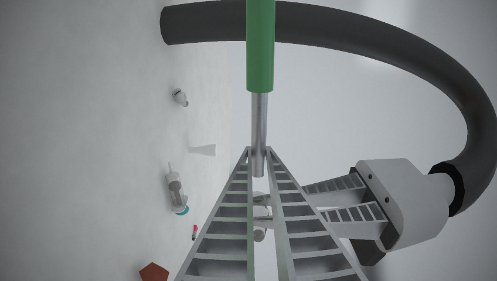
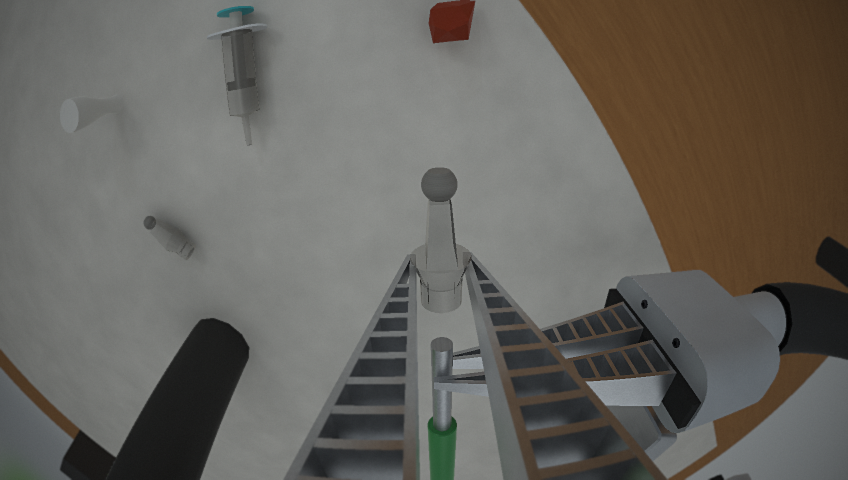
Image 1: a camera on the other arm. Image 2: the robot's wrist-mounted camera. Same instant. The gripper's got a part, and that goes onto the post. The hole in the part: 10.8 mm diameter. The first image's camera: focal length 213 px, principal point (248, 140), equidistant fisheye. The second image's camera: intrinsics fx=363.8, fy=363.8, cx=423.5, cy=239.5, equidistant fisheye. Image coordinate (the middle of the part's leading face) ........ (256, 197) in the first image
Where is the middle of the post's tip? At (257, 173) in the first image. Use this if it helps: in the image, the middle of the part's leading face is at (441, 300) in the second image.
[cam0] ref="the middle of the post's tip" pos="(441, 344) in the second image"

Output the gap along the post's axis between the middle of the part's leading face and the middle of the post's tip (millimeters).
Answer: 23 mm
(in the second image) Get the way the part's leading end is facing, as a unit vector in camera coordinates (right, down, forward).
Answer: [0.04, 0.88, 0.47]
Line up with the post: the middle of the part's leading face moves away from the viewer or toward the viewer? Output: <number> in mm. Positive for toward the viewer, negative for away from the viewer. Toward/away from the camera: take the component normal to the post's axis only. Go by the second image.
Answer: 0
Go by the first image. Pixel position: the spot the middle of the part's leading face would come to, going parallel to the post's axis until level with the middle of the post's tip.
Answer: (257, 173)
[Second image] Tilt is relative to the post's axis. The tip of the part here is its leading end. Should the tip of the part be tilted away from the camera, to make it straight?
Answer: No
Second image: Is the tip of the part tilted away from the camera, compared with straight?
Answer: Yes
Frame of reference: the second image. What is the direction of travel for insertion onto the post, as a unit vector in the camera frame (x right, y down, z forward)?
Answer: [0.03, 0.90, 0.43]
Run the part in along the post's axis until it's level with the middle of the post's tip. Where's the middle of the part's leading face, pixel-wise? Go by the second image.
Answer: (441, 343)
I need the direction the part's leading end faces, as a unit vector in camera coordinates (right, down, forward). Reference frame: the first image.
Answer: [-0.05, -0.89, -0.45]
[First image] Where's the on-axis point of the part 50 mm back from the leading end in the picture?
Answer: (258, 236)
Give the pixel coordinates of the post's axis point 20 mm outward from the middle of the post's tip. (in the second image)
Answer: (441, 307)
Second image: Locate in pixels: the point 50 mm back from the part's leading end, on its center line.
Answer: (439, 182)
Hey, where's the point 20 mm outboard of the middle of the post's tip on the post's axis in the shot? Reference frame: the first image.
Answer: (257, 194)
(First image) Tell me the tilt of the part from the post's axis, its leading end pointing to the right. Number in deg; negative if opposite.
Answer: -3
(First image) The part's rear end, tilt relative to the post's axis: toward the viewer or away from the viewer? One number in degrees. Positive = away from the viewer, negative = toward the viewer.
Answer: 0
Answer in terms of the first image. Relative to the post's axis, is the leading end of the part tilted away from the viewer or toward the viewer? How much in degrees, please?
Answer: 0 degrees
